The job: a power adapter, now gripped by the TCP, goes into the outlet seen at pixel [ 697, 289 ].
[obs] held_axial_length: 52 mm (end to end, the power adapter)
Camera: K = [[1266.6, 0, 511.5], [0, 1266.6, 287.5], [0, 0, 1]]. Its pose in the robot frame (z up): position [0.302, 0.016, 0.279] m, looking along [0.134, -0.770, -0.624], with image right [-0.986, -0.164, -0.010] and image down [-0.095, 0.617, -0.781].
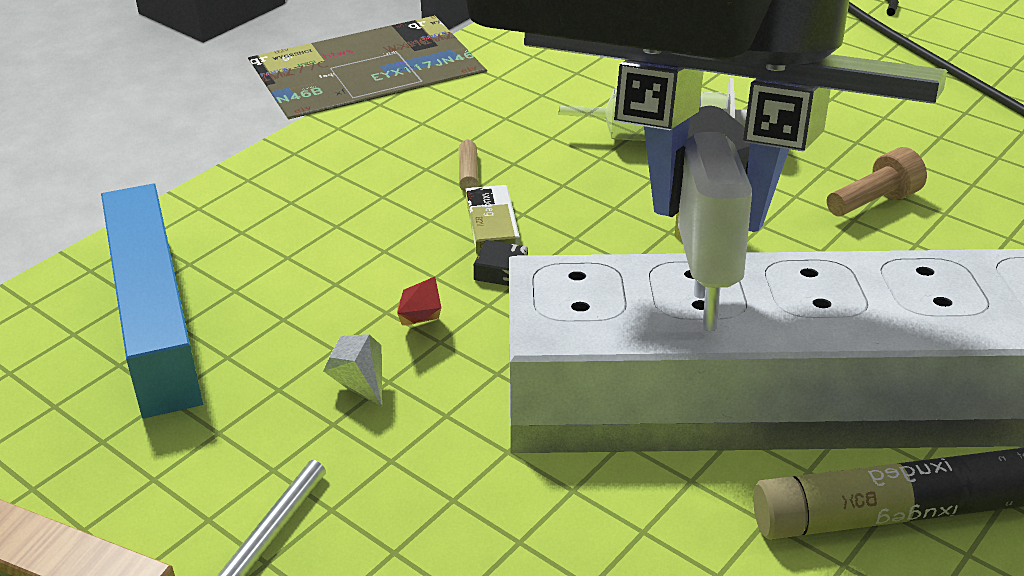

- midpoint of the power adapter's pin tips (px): [705, 311]
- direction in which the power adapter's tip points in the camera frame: [0.01, 0.86, 0.51]
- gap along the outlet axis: 2 mm
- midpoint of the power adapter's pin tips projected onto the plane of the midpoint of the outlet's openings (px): [704, 318]
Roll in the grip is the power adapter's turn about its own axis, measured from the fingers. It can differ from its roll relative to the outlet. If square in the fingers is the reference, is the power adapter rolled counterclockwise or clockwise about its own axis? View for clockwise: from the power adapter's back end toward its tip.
counterclockwise
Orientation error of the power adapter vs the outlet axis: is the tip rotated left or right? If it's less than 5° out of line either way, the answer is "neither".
neither
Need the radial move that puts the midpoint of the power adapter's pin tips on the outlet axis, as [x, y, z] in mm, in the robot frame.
[2.9, -17.1, -2.4]
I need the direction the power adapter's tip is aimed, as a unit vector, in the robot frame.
[-0.02, 0.14, -0.99]
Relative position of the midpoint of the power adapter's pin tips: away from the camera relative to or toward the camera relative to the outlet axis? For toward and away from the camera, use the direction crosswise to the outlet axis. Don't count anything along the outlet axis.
toward
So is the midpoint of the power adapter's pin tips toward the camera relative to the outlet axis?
yes
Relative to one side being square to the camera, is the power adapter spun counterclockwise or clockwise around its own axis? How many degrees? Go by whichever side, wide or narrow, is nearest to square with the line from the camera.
counterclockwise, 11°
